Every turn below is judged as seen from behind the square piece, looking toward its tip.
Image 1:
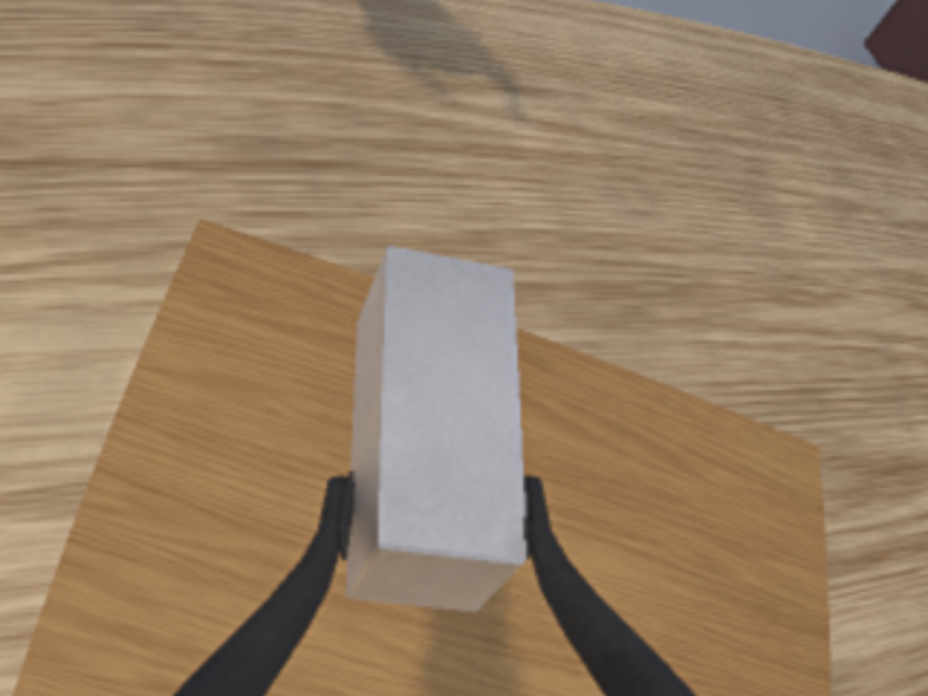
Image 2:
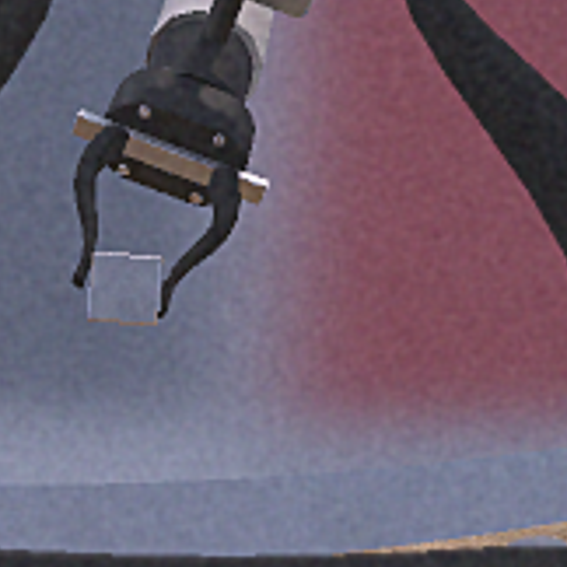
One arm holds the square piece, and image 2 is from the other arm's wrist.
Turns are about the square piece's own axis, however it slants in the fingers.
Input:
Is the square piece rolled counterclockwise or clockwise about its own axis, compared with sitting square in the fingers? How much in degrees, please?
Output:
clockwise, 16 degrees

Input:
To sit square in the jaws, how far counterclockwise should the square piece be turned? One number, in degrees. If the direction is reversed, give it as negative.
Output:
16
